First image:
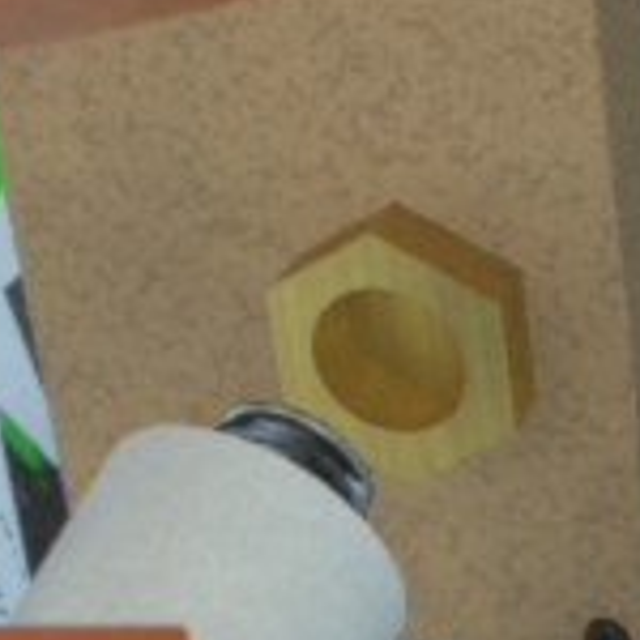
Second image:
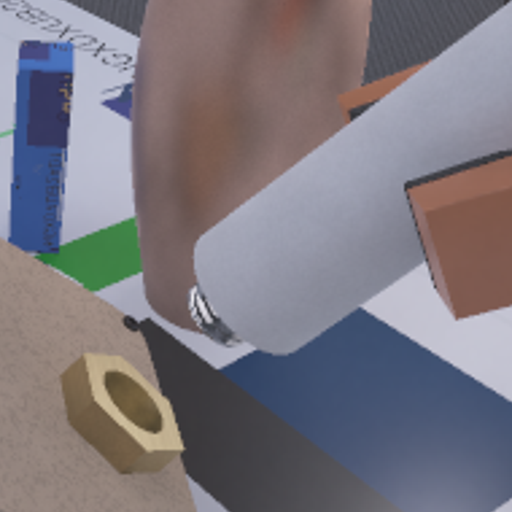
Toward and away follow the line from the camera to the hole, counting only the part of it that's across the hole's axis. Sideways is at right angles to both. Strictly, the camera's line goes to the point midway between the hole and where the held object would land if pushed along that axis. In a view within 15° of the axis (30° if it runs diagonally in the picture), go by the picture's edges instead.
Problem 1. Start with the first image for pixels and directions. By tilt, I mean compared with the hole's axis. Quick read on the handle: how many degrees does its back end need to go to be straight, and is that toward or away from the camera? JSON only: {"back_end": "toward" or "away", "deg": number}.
{"back_end": "toward", "deg": 16}

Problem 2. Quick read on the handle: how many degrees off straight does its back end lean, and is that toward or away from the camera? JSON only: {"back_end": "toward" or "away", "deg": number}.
{"back_end": "away", "deg": 16}

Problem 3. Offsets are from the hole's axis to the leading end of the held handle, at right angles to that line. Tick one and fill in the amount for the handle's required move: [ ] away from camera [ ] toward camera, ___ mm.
Away from camera, 3.1 mm

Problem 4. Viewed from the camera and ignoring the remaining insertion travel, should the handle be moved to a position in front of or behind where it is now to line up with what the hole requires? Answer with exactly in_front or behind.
behind
